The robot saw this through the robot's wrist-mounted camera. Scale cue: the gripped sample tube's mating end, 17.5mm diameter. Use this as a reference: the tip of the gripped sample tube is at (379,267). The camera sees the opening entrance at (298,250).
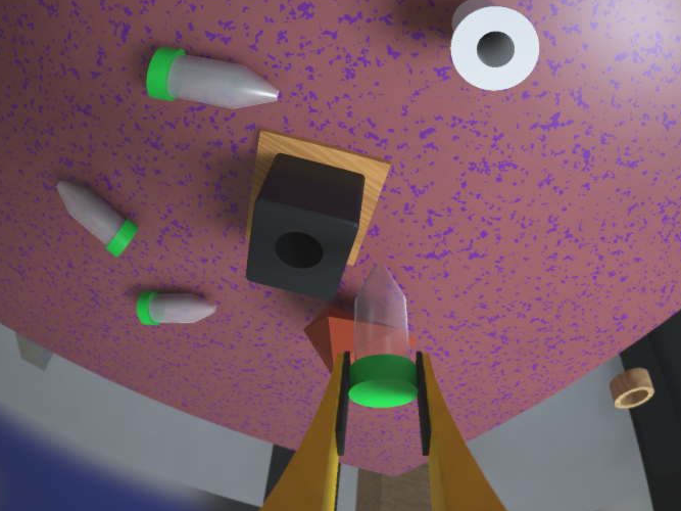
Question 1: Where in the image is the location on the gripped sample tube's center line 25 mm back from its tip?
(381,323)
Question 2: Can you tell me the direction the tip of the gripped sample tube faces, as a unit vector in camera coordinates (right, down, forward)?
[-0.03, -0.73, 0.68]
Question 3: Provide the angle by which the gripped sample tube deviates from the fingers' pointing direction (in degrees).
25°
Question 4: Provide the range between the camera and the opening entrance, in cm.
18.0 cm
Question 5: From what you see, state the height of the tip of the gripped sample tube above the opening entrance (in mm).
12.1 mm
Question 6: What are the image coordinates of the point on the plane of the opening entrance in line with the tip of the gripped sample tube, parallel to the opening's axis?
(380,245)
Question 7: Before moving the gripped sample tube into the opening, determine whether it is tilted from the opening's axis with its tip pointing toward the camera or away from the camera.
Toward
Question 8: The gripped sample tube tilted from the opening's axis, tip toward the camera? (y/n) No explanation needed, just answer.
Yes
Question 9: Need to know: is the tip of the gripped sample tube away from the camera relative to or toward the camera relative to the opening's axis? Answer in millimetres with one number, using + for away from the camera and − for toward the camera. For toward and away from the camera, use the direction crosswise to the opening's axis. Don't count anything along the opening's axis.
-10.3
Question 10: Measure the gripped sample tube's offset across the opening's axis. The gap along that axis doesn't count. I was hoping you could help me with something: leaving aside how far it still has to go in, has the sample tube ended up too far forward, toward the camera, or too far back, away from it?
forward
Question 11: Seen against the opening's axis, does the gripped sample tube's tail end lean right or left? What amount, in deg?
Right, 5°
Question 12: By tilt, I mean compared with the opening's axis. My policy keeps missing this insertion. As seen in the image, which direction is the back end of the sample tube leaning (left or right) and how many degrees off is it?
Right, 5 degrees
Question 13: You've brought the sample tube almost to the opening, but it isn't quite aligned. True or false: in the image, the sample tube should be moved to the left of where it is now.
True
